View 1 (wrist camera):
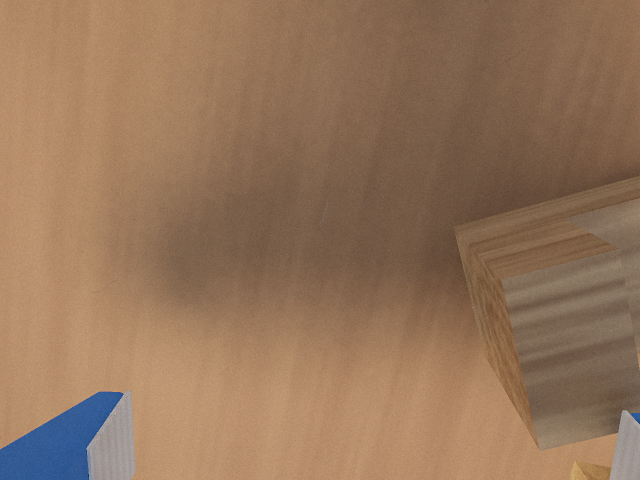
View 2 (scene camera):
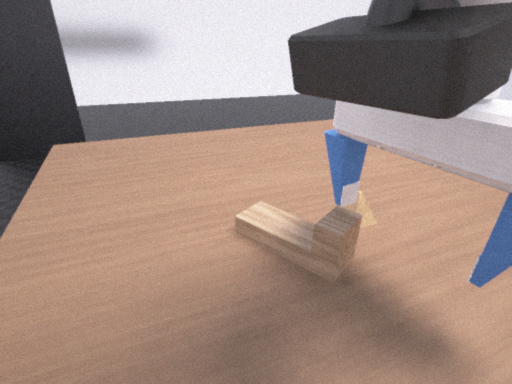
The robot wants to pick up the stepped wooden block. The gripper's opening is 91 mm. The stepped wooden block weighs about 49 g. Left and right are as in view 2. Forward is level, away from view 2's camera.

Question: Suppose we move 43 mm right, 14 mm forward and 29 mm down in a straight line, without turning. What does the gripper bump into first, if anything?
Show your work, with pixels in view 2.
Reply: Path of the gripper's tip: (400, 234) to (439, 255)
Height above the table: 46 mm to 17 mm
After 7 mm, a finger hits the stepped wooden block at (346, 210).
Answer: The stepped wooden block
